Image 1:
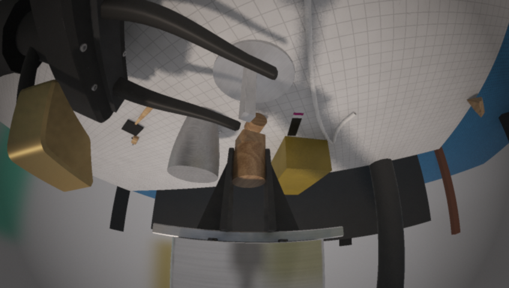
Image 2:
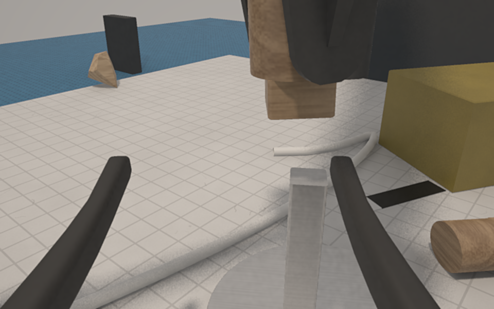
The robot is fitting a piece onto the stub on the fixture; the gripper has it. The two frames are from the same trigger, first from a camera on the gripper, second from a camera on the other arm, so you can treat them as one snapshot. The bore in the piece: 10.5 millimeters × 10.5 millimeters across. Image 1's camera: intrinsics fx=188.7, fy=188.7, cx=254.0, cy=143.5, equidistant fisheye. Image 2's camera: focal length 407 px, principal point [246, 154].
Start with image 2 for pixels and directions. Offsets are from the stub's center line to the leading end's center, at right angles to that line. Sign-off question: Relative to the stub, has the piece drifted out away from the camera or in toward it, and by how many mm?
Out away from the camera, 1 mm
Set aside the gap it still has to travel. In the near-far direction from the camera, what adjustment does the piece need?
Move it nearer the camera.
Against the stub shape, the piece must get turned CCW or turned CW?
CW
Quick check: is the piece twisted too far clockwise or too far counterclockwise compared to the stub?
counterclockwise
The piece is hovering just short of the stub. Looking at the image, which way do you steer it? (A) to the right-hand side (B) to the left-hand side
A
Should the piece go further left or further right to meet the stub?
right
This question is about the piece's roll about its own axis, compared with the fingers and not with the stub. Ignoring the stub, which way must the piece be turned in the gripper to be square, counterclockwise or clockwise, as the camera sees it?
It must be turned counterclockwise in the gripper.
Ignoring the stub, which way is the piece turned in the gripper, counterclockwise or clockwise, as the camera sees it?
It's turned clockwise in the gripper.
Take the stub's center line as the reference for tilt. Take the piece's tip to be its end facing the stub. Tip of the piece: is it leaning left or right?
Right.
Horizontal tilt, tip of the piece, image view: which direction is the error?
Right
